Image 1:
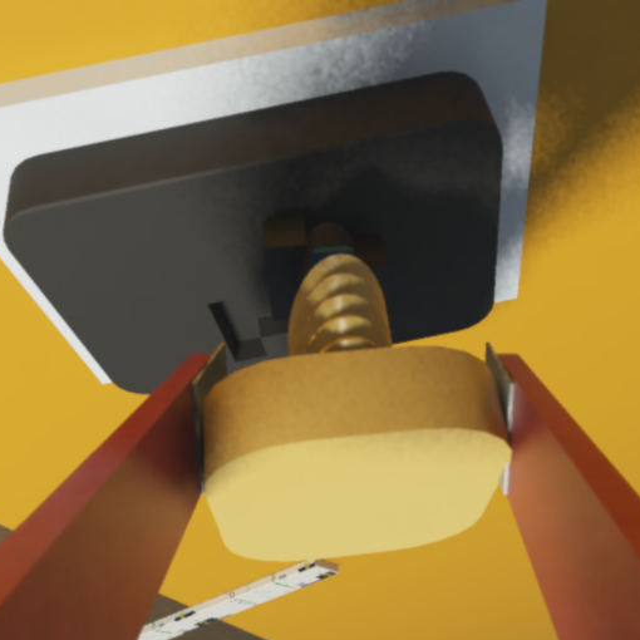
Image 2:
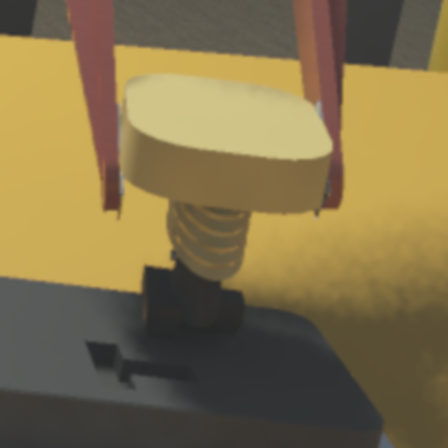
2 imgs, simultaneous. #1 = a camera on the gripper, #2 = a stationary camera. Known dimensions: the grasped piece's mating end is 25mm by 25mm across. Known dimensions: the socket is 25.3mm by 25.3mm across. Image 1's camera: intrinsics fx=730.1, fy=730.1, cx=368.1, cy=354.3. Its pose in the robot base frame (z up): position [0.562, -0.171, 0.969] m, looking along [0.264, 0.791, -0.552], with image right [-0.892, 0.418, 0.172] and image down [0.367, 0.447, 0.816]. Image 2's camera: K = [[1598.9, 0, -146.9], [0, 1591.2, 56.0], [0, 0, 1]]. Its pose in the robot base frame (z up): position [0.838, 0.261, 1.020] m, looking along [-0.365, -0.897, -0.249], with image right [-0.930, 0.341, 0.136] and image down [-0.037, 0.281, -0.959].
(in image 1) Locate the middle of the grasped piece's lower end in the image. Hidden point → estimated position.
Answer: (324,247)
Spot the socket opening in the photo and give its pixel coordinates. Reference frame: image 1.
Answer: (272,324)
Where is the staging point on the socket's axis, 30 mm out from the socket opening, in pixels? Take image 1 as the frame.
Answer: (286,431)
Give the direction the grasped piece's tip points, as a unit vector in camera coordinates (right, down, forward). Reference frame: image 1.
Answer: [-0.13, -0.85, 0.51]
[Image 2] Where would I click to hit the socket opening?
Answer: (143,368)
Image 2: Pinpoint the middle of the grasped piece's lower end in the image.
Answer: (189,323)
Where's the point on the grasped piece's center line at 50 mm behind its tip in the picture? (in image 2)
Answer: (219,144)
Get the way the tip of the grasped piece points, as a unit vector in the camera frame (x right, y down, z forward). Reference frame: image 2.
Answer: [-0.09, 0.95, 0.30]
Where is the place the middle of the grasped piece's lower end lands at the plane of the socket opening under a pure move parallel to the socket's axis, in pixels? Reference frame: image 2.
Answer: (187,331)
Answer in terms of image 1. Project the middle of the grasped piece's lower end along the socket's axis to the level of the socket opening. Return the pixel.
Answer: (323,239)
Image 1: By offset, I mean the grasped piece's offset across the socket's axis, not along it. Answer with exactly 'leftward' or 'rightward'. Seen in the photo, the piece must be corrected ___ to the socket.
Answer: leftward
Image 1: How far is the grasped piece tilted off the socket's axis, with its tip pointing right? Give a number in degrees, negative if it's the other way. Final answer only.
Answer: 2
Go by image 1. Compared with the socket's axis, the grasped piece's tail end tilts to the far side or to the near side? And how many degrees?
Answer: far side, 3°
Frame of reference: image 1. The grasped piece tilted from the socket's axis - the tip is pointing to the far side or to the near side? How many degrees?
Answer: near side, 3°
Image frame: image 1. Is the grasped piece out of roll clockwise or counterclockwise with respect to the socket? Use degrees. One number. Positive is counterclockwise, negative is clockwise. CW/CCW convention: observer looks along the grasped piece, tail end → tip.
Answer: -9
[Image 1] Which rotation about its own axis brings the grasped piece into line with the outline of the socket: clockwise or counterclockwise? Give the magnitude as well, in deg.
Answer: counterclockwise, 9°
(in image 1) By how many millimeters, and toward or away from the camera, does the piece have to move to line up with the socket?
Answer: 27 mm away from the camera.
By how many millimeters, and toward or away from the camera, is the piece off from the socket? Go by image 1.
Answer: 27 mm toward the camera.
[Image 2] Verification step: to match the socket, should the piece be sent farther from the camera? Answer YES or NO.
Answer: NO
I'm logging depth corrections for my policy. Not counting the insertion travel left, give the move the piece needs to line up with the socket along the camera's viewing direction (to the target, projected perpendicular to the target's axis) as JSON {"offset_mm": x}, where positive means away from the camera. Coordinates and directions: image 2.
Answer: {"offset_mm": -30}
